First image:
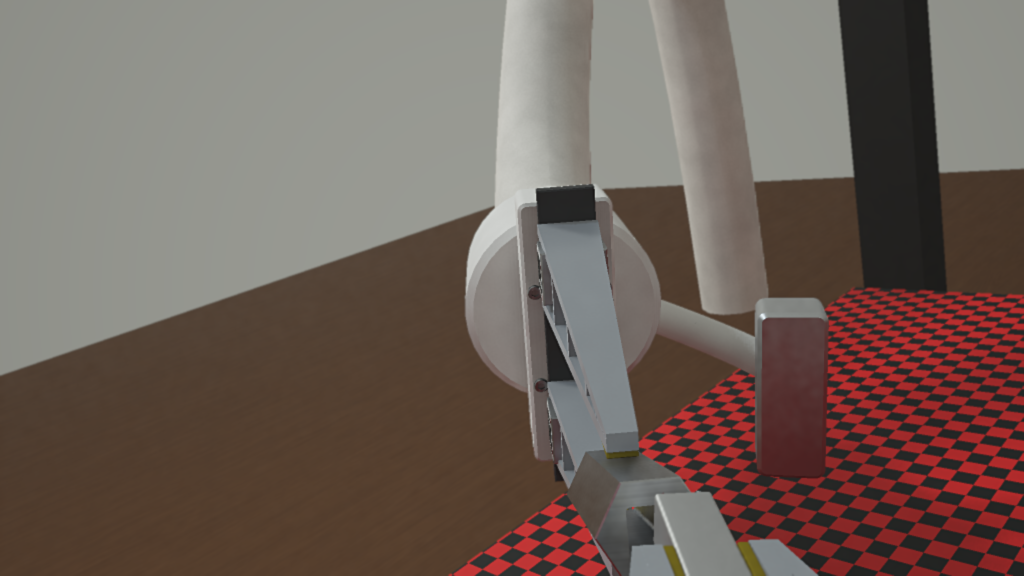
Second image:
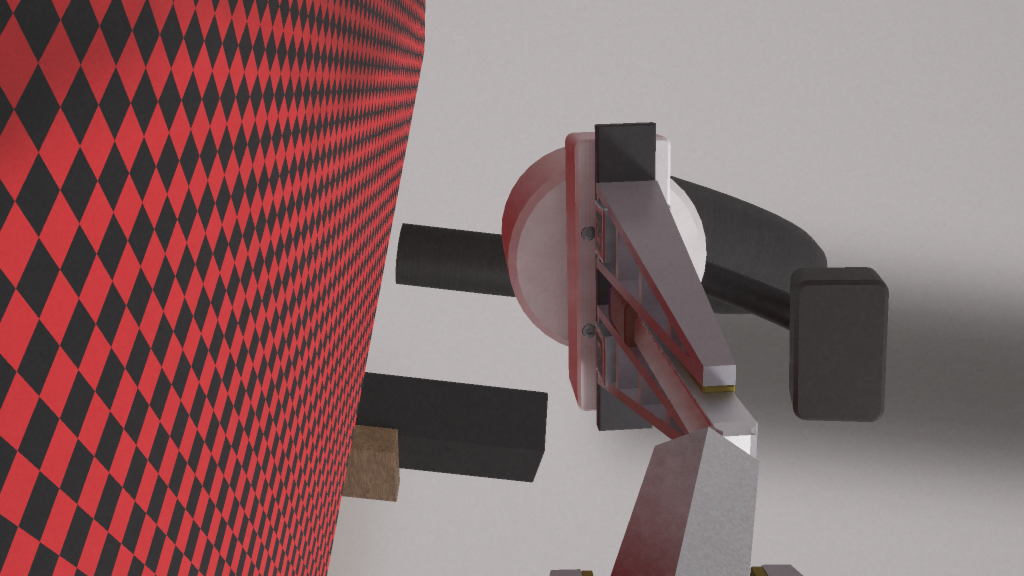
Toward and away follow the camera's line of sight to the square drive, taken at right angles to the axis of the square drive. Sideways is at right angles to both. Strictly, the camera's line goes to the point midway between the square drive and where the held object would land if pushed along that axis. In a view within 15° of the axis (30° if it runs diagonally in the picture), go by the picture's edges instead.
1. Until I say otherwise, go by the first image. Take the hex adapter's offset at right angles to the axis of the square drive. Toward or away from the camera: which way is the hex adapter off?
Away from the camera
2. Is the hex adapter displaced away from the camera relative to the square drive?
Yes
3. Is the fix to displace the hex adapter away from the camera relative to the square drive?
No
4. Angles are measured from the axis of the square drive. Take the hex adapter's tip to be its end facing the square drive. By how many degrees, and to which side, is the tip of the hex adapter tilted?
8° to the right
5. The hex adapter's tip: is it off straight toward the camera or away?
Toward, by 20°.
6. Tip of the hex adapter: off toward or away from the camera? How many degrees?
Toward, 20°
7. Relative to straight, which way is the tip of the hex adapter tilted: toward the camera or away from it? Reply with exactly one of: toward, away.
toward
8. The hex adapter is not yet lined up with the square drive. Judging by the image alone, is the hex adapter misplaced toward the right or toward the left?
Toward the left
